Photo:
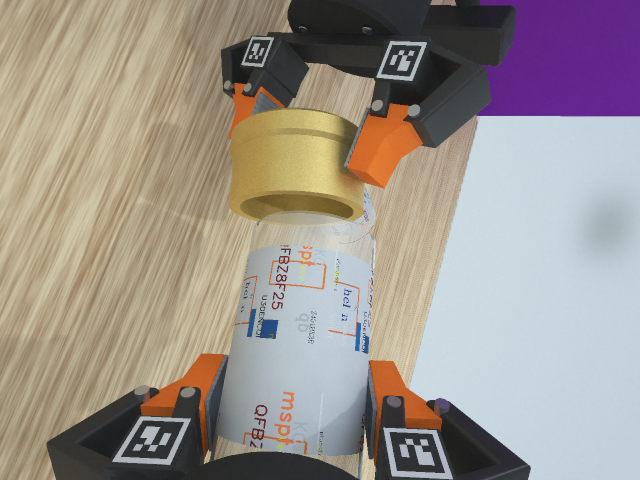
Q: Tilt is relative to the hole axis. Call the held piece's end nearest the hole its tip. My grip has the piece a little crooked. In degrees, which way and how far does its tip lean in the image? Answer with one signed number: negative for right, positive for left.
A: -5°
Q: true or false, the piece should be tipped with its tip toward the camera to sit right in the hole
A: true
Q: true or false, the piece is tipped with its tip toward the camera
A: false
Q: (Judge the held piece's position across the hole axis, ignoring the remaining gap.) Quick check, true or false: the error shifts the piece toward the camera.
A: True
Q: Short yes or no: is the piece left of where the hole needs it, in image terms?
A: No
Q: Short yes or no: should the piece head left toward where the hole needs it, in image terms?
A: Yes
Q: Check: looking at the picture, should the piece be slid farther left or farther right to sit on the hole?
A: Farther left
